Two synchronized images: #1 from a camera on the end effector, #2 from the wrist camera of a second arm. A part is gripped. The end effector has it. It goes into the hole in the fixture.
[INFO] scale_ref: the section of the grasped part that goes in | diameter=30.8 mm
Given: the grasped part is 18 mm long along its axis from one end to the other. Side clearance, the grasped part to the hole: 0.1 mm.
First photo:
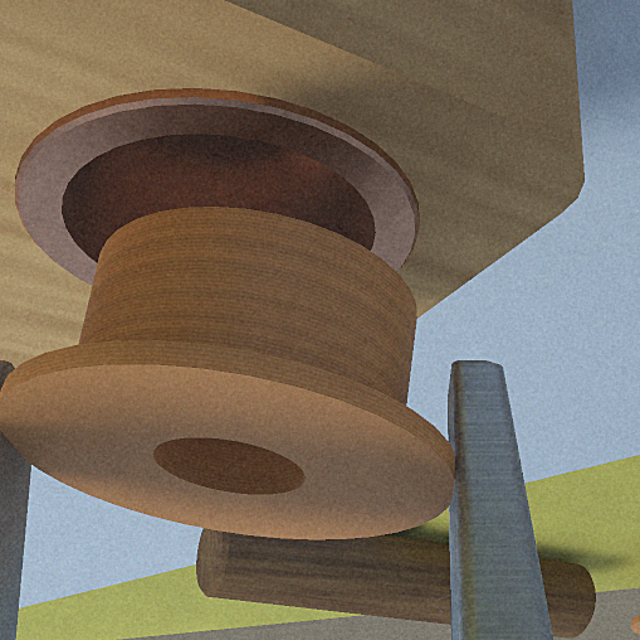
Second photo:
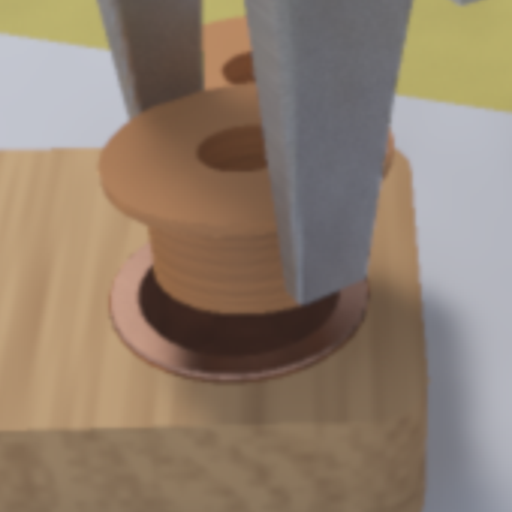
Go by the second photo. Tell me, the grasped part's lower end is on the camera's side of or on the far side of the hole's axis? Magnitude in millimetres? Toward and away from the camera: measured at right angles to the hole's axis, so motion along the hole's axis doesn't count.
camera's side, 3.2 mm

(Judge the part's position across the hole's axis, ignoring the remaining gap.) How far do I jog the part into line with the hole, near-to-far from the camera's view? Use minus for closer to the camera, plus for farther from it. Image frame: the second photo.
+3.2 mm
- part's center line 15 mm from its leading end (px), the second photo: (247, 164)
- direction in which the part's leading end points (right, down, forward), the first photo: [0.12, -0.93, 0.35]
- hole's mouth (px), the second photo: (239, 289)
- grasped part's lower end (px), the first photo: (259, 299)
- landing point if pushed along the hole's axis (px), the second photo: (261, 301)
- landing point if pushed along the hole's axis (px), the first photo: (262, 222)
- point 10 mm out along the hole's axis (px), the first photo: (216, 319)
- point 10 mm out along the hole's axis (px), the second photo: (234, 236)

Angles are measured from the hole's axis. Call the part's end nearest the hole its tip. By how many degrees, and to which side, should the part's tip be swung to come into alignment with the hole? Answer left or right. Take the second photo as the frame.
2 degrees, left

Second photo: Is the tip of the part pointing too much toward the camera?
Yes

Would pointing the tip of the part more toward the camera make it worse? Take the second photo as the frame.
Yes
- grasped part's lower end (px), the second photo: (258, 255)
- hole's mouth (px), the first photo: (221, 230)

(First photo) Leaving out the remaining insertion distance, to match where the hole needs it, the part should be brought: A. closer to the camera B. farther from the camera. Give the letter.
B

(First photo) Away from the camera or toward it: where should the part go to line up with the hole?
Away from it
